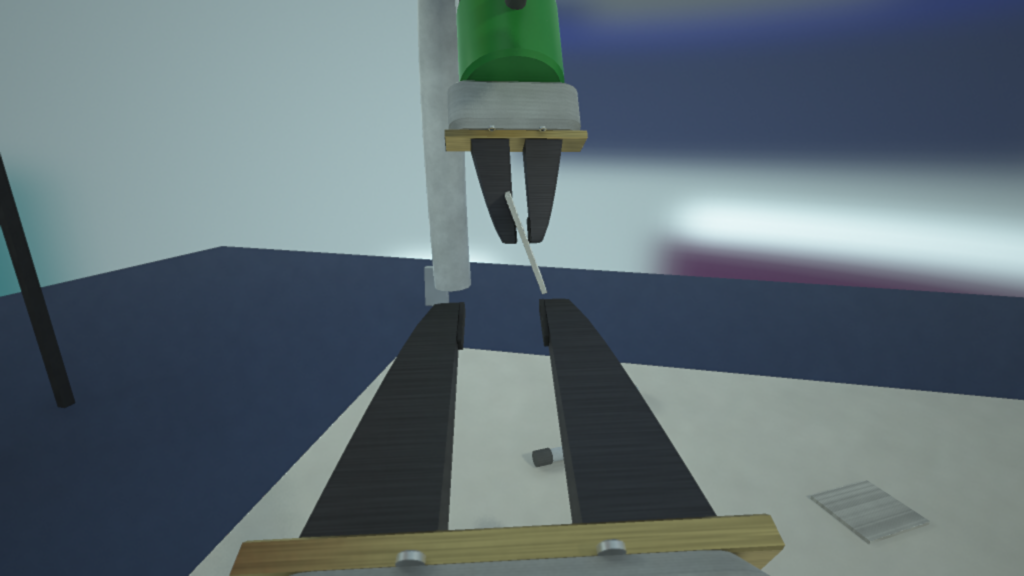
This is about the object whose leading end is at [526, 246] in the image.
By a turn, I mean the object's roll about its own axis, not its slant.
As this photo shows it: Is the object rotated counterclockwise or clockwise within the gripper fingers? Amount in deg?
Counterclockwise, 21.0 degrees

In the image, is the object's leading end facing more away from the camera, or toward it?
Toward

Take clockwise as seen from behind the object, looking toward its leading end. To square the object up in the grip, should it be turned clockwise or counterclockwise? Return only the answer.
Counterclockwise

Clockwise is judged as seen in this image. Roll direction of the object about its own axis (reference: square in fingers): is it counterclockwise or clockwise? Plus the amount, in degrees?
Counterclockwise, 21.0 degrees
